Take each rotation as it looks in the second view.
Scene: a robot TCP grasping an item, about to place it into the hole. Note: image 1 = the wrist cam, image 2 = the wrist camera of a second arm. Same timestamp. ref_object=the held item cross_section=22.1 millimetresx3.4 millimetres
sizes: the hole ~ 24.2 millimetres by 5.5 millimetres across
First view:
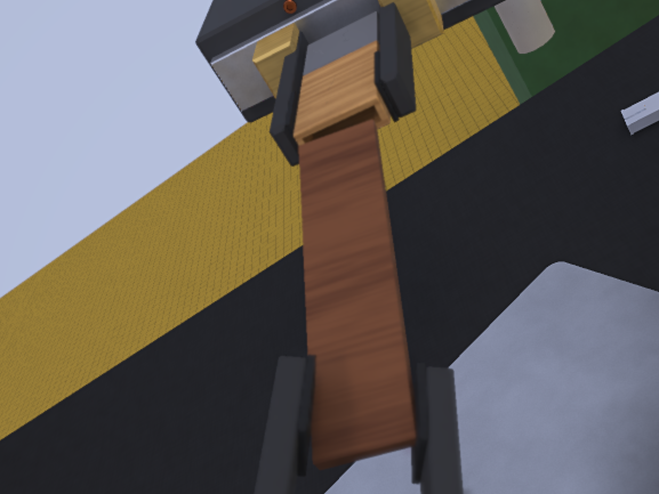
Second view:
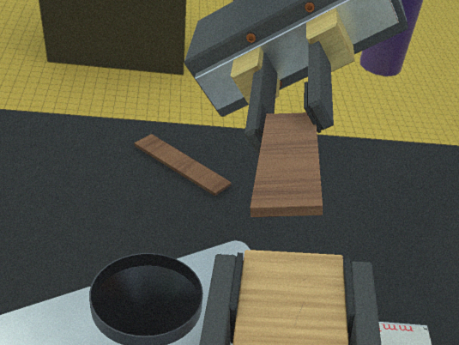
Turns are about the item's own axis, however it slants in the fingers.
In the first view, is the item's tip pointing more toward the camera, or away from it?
Away
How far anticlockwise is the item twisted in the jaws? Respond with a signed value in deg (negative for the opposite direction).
-24
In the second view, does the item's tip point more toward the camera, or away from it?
Toward
